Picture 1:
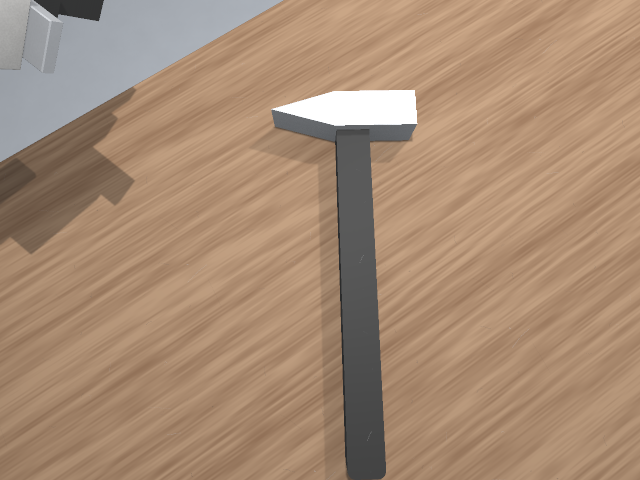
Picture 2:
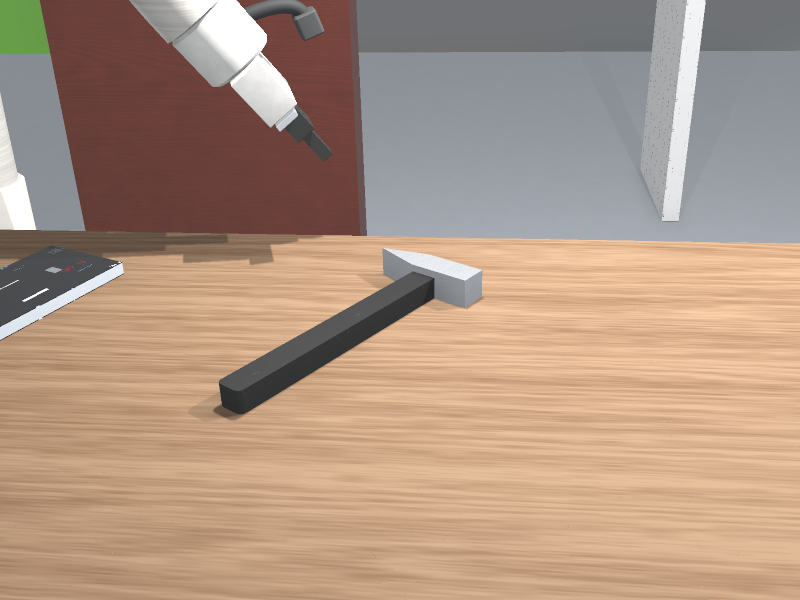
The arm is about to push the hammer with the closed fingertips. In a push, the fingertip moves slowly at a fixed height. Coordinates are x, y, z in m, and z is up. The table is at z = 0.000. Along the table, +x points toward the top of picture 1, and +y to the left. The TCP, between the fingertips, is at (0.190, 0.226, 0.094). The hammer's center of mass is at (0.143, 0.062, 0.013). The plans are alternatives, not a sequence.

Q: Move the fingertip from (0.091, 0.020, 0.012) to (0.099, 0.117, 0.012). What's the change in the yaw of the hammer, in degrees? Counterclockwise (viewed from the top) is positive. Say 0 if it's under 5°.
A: -52

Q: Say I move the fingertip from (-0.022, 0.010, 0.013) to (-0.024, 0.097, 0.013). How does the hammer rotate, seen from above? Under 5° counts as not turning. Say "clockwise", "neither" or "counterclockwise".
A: clockwise

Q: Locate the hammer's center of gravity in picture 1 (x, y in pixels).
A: (356, 137)
